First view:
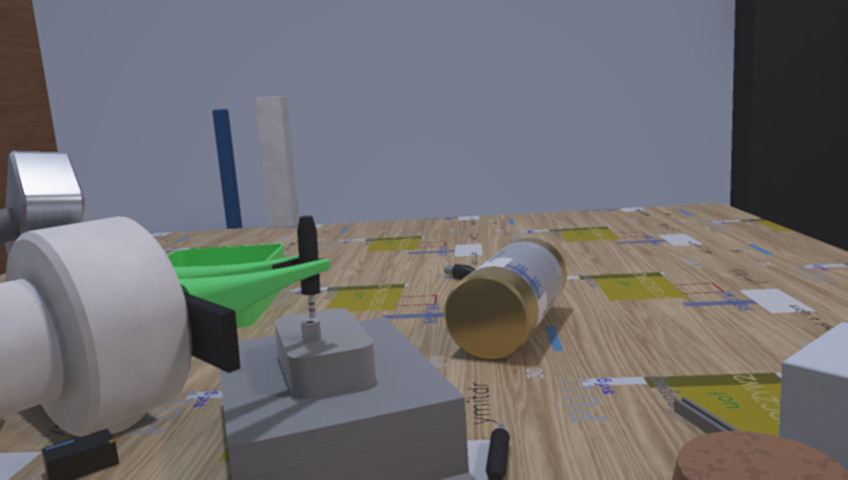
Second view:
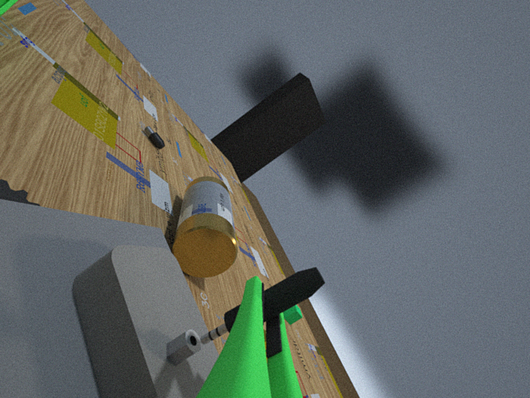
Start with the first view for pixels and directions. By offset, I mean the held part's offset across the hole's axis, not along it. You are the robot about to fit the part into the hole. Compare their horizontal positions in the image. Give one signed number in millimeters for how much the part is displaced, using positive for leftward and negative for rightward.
-1 mm
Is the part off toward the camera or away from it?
toward
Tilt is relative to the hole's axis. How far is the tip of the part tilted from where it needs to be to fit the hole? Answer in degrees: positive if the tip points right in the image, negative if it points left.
-2°
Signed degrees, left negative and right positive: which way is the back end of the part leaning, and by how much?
+2°
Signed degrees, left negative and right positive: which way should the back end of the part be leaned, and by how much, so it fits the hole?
-2°
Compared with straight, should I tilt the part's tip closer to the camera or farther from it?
Closer to the camera.
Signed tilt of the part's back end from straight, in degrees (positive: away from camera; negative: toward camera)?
-3°
